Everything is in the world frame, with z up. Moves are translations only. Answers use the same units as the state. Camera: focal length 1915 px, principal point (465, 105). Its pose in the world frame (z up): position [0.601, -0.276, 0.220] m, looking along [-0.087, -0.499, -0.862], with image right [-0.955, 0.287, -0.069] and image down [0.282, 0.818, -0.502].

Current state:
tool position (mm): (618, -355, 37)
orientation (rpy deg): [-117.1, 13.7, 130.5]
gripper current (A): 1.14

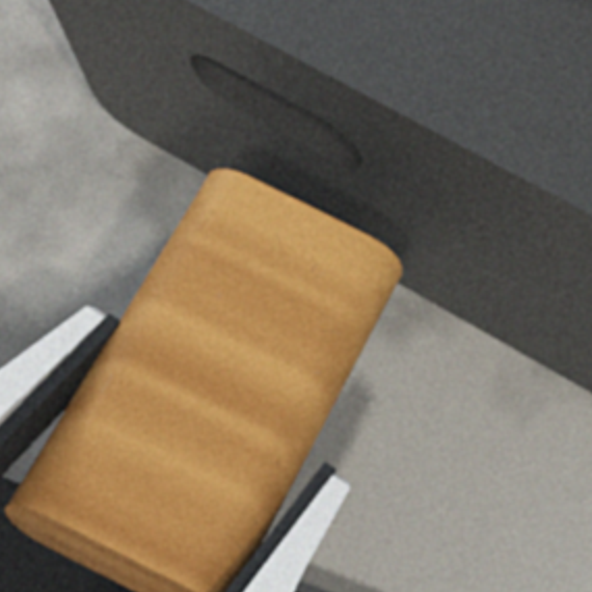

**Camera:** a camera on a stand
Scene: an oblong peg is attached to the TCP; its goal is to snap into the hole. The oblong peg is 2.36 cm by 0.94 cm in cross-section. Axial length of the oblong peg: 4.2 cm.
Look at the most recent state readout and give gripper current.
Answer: 1.14 A
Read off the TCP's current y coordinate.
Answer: -355 mm
